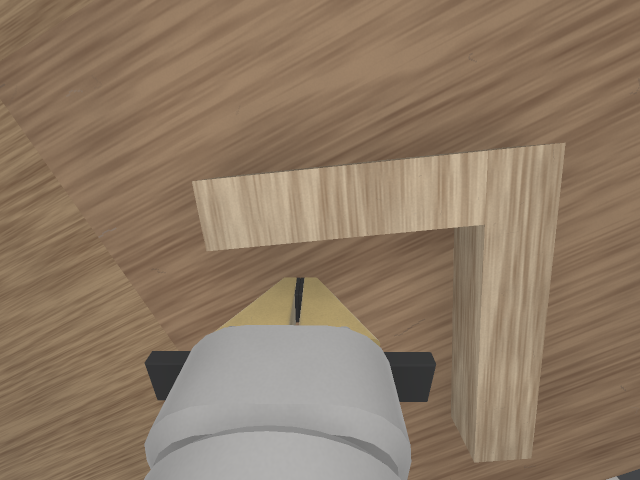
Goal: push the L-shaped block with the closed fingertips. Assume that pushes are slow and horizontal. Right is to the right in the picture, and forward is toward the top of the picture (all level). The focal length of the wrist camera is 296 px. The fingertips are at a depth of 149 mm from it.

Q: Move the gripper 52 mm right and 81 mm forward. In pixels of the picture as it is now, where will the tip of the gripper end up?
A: (419, 116)

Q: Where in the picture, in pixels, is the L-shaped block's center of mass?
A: (432, 266)

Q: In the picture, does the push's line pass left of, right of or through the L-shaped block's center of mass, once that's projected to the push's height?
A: Left of it

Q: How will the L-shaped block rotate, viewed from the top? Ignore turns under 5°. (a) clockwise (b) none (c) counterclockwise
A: a
